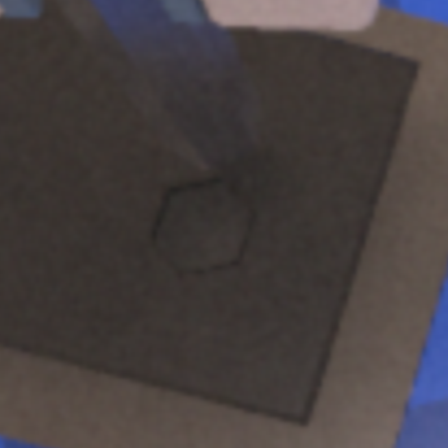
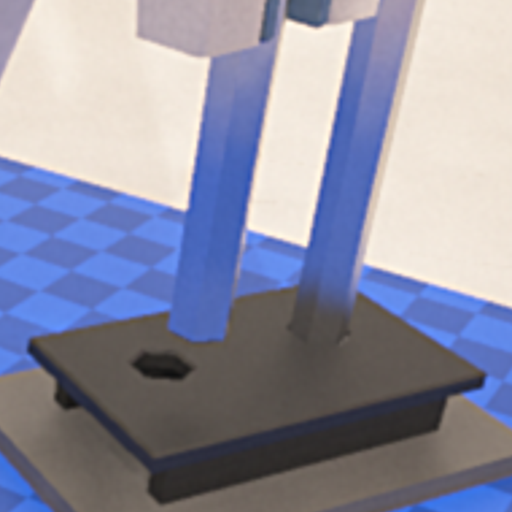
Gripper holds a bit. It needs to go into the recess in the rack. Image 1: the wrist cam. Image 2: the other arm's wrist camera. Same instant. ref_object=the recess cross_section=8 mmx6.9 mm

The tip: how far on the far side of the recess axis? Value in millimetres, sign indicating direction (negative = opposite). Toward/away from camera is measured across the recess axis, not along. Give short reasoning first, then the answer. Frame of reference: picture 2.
Picture 2: tip at (198, 330), recess at (162, 364)
Picture 1: tip at (214, 123), recess at (200, 223)
Let g be the gap along the axis, d the offset away from picture 2's camera, and s the offset to the right in picture 2
s ≈ 3.7 mm
In picture 2 it looks 4.4 mm out along the axis: 0.88 g + 0.48 d - 0.01 s = 4.4
In picture 1 it looks 5.2 mm across the axis (right is positive): -1.0 d + 0.03 s = 5.2
Solving: g = 7.8 mm, d = -5.1 mm
=> -5.1
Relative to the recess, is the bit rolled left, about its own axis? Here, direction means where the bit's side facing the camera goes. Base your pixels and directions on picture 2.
No
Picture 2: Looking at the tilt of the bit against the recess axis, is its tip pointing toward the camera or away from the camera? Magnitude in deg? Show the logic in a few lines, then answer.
Tip at (198, 330)
30 mm back along its center line: (241, 74)
If it were straight, that would be at (239, 74)
The difference has a component of 0.6 px away from the camera
At about 2.84 px/mm, that's 0.6 / 2.84 = 0.2 mm
Its top leans asin(0.2 / 30) = 0° that way
=> 0°
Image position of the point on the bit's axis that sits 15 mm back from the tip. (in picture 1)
(179, 66)
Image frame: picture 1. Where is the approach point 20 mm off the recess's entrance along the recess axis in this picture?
(155, 164)
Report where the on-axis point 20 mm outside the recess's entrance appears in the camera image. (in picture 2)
(184, 212)
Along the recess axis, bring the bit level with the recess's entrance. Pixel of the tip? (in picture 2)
(188, 388)
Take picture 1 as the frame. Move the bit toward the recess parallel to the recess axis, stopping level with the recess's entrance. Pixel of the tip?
(228, 148)
